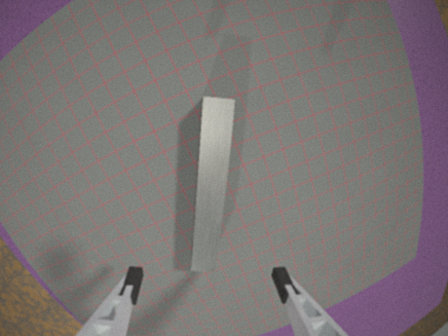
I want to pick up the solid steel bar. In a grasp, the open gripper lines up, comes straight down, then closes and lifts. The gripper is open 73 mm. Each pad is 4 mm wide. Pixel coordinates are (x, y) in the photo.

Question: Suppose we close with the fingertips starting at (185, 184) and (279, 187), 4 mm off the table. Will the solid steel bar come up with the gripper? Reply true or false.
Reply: true
